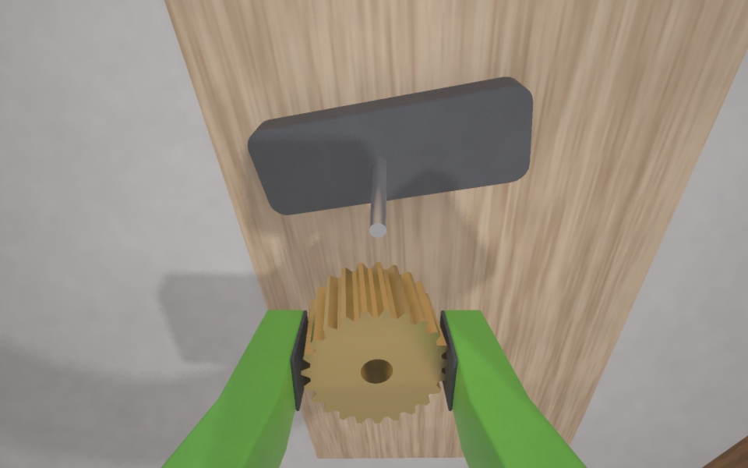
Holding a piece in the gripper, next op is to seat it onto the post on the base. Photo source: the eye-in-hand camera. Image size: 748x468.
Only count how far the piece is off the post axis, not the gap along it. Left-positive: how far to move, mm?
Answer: -1 mm
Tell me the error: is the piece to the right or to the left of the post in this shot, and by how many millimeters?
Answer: To the left, 1 millimeter
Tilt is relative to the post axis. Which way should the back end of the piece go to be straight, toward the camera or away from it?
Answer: Away from the camera, by 10°.
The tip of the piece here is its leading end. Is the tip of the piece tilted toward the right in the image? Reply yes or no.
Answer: no
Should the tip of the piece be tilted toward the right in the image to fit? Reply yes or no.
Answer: yes
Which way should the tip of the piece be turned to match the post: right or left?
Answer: Right
